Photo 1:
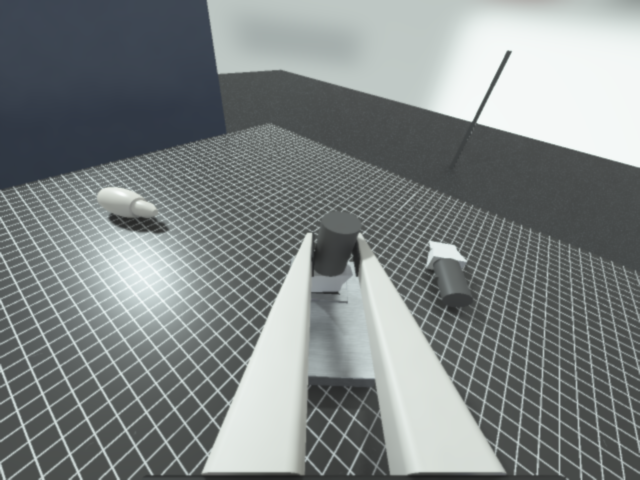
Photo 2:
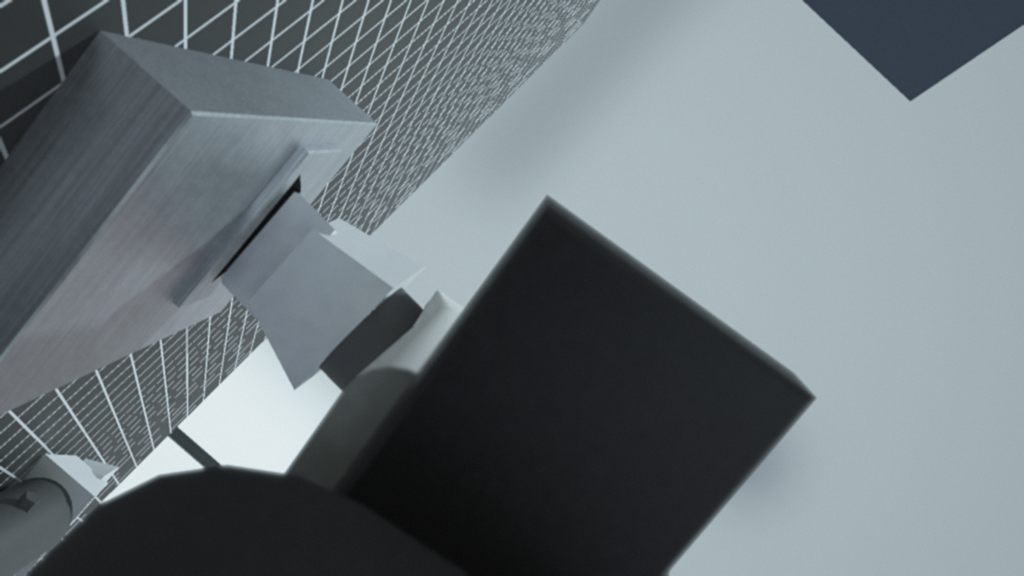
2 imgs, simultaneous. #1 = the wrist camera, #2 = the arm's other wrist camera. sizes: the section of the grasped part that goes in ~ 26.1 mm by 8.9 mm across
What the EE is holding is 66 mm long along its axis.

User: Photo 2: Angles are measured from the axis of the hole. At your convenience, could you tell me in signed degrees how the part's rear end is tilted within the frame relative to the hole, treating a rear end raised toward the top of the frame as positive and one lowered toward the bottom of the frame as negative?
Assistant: -4°
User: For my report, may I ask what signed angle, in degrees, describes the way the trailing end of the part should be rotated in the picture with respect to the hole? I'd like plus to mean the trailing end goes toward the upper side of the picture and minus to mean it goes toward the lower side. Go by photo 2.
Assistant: +4°
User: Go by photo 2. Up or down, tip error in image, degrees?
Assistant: Up 4°
